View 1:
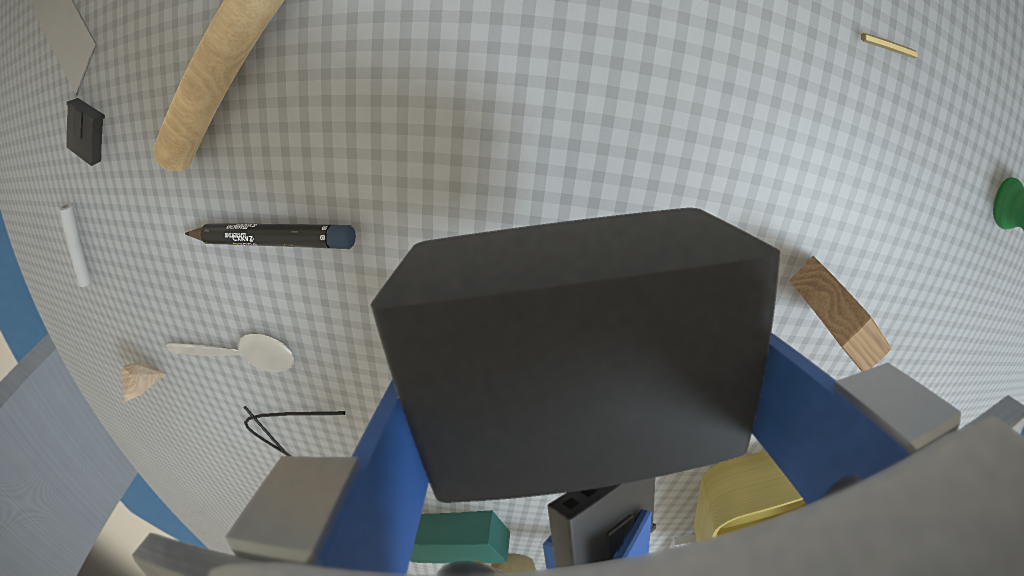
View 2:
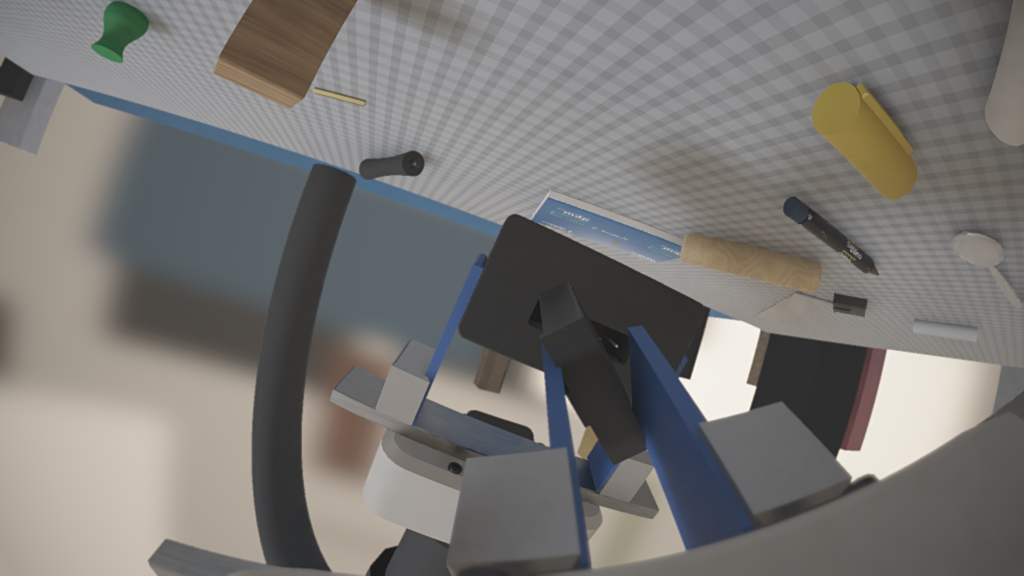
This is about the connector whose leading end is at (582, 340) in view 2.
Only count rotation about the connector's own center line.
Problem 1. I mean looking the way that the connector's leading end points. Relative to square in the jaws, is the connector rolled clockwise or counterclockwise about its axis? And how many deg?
20° counterclockwise
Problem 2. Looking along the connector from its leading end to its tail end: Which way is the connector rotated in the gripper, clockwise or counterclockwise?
Clockwise
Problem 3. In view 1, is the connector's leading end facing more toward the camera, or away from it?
Toward
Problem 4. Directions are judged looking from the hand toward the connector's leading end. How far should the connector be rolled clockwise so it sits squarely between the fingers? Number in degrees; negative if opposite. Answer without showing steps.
20
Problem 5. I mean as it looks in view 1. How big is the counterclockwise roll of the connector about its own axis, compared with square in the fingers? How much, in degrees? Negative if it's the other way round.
-20
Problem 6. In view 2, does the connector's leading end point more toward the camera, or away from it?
Away
